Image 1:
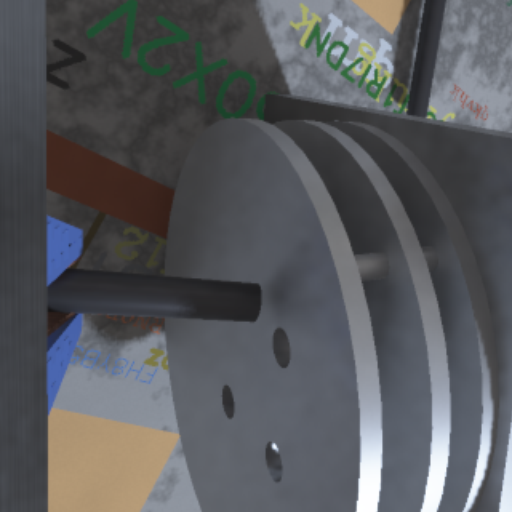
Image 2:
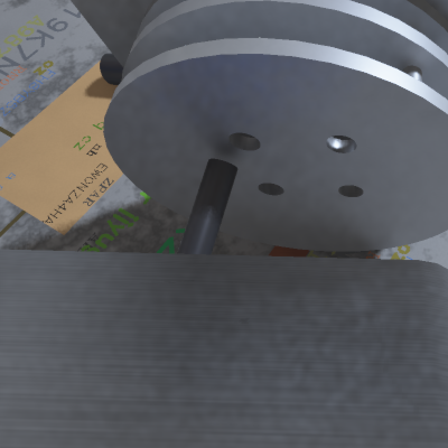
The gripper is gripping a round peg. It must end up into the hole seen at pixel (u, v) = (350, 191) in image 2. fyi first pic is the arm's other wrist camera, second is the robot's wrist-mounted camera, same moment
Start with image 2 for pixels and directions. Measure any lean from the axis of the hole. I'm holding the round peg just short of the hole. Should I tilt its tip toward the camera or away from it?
Away from the camera.
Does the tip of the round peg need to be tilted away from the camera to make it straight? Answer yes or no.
yes
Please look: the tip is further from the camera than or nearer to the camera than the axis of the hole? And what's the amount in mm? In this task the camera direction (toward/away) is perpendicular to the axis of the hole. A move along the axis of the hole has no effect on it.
nearer, 8.2 mm
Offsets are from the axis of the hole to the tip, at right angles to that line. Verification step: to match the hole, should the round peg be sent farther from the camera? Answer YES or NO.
YES
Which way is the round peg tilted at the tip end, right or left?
Right
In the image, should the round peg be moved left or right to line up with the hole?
Right
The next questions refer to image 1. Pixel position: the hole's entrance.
[228, 401]
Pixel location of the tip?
[255, 302]
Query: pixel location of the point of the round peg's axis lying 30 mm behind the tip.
[90, 291]
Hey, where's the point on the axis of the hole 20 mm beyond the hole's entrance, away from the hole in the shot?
[139, 423]
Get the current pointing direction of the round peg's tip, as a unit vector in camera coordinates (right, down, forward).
[0.88, 0.16, 0.46]
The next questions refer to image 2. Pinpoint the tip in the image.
[223, 165]
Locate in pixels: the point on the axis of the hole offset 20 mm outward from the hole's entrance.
[345, 252]
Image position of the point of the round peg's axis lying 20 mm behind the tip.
[199, 236]
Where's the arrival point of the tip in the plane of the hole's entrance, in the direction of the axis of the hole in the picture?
[225, 155]
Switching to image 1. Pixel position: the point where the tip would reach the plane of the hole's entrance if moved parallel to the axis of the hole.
[269, 300]
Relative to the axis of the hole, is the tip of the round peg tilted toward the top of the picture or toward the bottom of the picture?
down
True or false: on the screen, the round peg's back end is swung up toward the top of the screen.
True
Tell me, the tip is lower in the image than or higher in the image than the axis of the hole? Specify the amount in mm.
higher, 19.0 mm
